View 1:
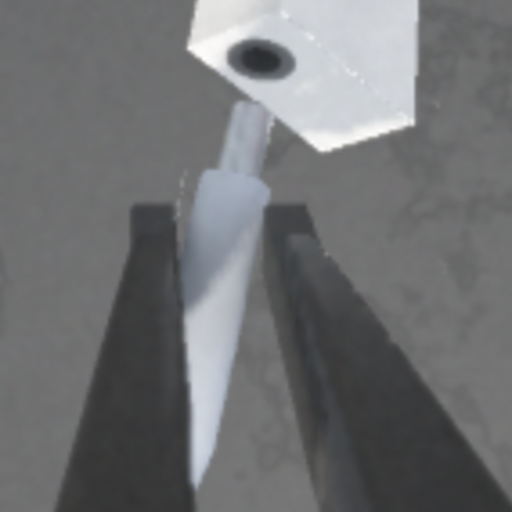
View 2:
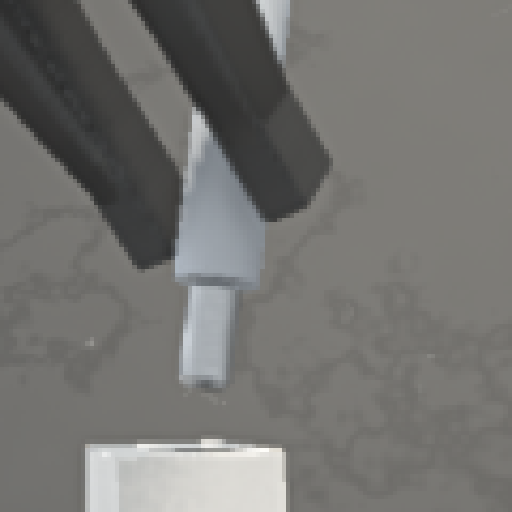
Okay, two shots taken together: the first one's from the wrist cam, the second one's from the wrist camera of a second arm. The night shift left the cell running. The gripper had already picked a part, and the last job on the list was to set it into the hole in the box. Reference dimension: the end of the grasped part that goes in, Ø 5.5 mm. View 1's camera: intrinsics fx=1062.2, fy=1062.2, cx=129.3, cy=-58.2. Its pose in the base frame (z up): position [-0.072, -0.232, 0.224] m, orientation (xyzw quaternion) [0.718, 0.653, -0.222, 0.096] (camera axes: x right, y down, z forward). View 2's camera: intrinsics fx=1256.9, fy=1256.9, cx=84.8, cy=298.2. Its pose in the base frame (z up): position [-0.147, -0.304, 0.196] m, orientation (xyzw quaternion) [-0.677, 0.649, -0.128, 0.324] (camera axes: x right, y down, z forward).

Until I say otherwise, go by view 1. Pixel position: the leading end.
[254, 106]
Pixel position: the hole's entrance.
[260, 60]
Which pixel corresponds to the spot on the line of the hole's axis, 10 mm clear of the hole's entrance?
[251, 123]
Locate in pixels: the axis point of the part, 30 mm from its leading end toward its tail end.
[199, 334]
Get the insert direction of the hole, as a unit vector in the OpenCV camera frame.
[0.20, -0.74, 0.65]
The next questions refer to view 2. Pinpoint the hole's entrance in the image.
[197, 450]
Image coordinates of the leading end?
[204, 387]
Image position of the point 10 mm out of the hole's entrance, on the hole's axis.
[193, 351]
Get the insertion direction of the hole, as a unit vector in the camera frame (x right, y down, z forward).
[0.03, 1.00, -0.08]
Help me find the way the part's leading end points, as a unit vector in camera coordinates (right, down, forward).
[-0.13, 0.98, -0.15]
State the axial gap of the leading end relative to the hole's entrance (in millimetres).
6 mm
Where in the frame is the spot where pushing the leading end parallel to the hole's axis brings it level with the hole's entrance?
[206, 449]
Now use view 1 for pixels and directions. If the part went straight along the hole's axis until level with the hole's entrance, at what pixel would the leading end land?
[260, 67]
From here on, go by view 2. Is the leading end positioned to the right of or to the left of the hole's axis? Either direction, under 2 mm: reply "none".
none
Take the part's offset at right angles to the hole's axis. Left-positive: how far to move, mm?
1 mm
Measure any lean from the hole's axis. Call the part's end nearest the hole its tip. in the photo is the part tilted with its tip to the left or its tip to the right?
left
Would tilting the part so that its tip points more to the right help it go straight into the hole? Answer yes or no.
yes
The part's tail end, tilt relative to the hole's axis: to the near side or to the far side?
far side
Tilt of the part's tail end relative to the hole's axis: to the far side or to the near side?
far side
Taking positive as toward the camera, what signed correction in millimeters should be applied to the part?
+1 mm
